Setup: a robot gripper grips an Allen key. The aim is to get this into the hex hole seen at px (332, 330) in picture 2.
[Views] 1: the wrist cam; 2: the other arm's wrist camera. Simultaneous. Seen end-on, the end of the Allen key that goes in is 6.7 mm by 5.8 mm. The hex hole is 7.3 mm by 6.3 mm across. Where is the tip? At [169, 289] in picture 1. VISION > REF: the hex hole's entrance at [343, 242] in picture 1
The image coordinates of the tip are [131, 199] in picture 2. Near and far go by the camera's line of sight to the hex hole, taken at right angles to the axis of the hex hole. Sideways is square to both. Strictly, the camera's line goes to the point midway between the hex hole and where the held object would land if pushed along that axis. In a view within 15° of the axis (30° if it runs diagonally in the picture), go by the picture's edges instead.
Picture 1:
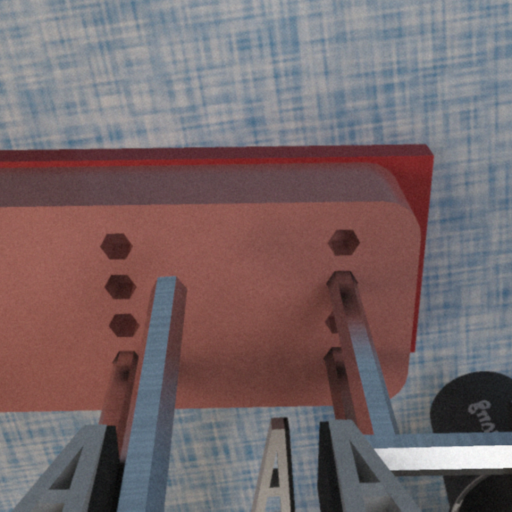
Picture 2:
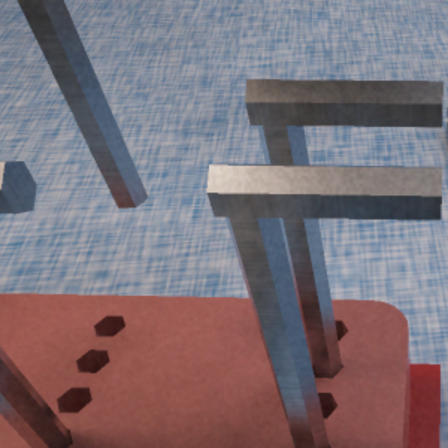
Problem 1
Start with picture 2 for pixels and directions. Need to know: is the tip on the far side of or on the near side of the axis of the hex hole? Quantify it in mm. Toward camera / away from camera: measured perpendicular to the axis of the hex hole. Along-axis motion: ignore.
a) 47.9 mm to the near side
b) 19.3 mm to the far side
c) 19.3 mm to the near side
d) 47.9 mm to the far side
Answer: b
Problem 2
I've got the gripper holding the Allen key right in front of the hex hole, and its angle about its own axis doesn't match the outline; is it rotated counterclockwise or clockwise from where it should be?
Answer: It's rotated 4° counterclockwise from where it should be.
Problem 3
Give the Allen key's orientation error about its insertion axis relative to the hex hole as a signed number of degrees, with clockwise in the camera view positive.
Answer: -4°
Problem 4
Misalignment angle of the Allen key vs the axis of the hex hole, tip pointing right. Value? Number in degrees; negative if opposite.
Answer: 1
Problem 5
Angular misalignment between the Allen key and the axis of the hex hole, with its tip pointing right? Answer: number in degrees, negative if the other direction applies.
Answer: 1
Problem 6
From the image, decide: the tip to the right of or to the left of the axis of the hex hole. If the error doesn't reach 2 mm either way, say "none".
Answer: left
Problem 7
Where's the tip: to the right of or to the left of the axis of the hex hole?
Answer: left
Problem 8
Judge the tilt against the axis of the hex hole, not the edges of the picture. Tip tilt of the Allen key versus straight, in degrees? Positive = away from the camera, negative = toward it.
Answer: +2°
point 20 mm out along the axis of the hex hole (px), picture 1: [356, 286]
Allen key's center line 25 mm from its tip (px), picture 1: [157, 372]
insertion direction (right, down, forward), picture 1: [-0.02, -0.44, 0.90]
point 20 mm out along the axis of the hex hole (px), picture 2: [320, 262]
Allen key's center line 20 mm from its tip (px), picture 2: [86, 101]
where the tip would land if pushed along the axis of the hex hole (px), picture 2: [179, 309]
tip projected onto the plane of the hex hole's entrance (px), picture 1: [180, 222]
